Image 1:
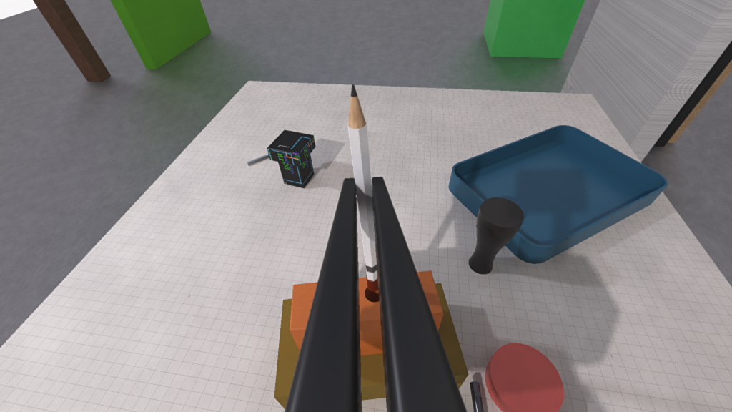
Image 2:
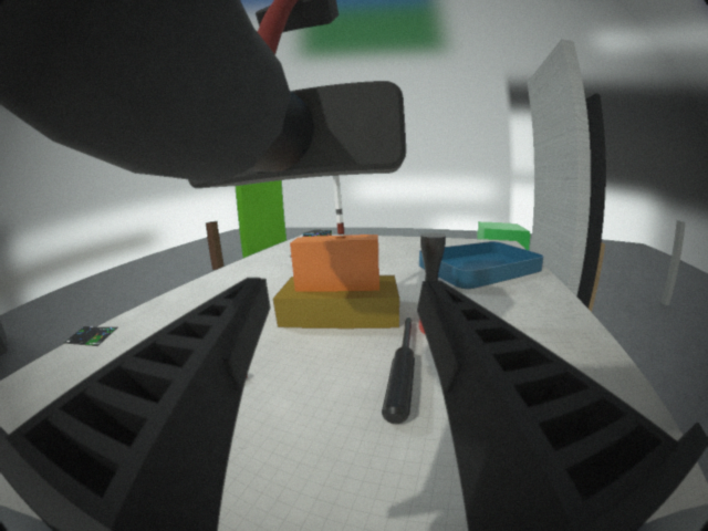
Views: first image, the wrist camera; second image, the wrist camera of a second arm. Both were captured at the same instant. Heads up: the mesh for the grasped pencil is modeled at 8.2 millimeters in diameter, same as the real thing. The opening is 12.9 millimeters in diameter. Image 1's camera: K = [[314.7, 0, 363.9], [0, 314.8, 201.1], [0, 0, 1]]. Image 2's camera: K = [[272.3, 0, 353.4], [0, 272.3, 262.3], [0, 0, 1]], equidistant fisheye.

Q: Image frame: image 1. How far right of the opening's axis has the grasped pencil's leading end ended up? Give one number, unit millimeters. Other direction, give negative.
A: -0.2
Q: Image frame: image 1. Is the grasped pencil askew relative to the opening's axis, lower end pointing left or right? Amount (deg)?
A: 2.3 degrees right
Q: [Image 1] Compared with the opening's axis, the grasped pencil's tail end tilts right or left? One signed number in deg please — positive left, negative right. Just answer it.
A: 2.3
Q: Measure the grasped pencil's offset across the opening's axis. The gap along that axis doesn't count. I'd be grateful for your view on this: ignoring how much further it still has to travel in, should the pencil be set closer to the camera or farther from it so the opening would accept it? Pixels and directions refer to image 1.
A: closer
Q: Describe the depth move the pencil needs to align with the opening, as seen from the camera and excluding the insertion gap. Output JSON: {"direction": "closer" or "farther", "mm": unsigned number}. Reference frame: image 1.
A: {"direction": "closer", "mm": 3.2}
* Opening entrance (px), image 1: (374, 293)
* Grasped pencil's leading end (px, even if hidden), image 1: (373, 286)
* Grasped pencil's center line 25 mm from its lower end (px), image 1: (371, 265)
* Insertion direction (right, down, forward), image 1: [0.03, 0.70, 0.71]
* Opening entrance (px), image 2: (341, 237)
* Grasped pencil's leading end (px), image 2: (341, 234)
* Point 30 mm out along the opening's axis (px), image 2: (339, 210)
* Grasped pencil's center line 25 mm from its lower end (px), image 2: (339, 212)
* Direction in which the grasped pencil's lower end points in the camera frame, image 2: [0.08, 0.96, 0.27]
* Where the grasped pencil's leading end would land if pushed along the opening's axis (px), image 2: (341, 236)
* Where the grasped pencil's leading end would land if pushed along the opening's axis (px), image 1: (373, 288)
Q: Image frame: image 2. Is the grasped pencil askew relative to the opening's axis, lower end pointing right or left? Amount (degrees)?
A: 2.2 degrees right
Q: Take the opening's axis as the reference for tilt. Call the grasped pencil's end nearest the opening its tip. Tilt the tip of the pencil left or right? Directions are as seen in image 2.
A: Left
